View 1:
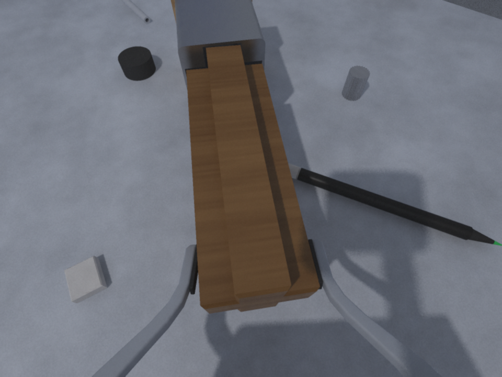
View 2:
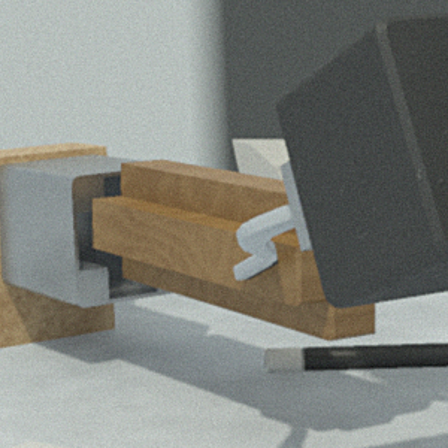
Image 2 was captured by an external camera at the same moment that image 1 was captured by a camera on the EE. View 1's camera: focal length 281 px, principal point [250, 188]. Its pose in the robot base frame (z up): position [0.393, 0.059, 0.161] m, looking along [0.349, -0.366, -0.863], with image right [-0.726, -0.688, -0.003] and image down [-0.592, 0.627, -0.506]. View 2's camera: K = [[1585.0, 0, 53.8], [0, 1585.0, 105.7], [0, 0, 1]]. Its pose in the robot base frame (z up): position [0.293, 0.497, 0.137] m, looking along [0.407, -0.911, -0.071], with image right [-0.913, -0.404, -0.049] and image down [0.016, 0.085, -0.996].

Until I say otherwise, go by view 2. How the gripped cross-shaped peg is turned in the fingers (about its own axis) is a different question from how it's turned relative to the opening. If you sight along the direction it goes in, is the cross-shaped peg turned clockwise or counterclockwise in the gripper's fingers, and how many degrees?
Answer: Clockwise, 2 degrees
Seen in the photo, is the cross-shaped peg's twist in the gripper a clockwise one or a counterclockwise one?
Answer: It's a clockwise twist.
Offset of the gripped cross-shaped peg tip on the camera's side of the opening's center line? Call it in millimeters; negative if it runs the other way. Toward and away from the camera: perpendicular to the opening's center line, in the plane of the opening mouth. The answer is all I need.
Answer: +2.3
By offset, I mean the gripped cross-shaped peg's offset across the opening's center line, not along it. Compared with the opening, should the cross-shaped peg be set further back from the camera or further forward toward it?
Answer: Further back
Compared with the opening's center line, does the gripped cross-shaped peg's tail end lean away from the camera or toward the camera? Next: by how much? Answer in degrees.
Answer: Toward, 1 deg
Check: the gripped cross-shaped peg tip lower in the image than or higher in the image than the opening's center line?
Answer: Higher
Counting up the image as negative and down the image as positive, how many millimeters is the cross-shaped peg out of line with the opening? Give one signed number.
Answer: -6.9 mm
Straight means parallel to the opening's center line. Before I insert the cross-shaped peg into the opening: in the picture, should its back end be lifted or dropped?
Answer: Lifted
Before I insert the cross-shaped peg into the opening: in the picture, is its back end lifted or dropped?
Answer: Dropped
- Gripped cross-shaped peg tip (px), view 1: [225, 78]
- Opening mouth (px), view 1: [225, 80]
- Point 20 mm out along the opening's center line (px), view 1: [229, 103]
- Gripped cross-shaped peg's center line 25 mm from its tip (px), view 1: [230, 111]
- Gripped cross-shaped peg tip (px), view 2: [141, 217]
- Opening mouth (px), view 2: [130, 235]
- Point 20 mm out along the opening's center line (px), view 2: [160, 241]
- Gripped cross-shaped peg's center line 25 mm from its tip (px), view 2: [178, 226]
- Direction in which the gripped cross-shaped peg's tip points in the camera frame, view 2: [-0.47, -0.06, 0.88]
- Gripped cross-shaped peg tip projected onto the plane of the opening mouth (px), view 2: [129, 215]
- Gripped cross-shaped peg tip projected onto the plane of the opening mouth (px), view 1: [223, 69]
